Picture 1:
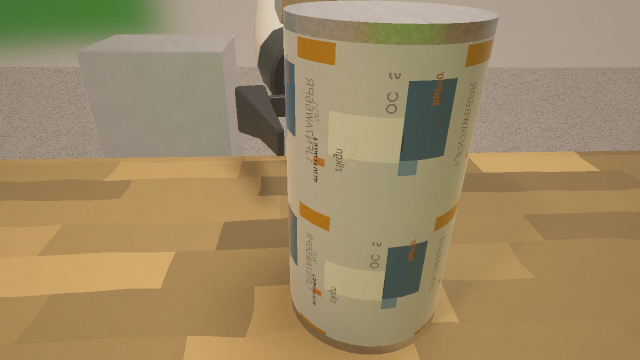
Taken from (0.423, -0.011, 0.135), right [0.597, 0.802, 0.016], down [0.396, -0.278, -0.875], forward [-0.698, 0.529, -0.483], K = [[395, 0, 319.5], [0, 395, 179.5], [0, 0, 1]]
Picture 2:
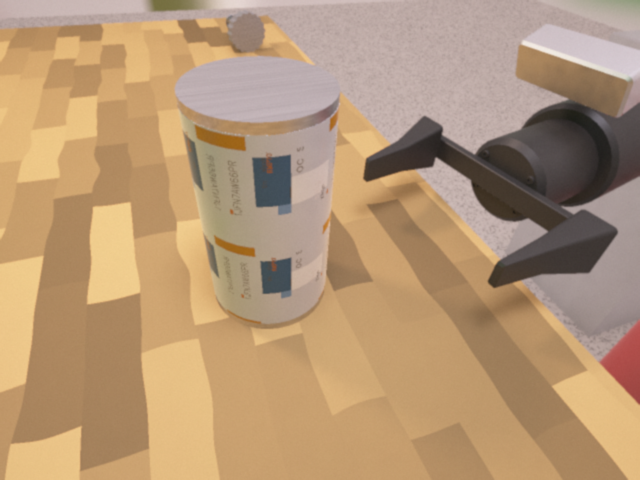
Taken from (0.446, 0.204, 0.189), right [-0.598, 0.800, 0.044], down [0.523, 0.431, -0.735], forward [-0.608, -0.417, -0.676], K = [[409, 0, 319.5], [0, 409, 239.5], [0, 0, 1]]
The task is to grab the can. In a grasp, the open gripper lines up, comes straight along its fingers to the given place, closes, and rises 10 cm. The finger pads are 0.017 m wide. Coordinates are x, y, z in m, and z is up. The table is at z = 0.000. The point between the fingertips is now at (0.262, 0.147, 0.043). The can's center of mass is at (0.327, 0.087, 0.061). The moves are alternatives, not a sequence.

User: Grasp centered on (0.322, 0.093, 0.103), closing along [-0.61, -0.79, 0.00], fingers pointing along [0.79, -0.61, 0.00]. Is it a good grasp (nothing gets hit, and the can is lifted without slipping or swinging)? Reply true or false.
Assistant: true

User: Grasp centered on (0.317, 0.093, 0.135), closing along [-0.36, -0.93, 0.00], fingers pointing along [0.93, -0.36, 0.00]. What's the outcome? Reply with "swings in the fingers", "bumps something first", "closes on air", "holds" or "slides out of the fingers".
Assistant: closes on air
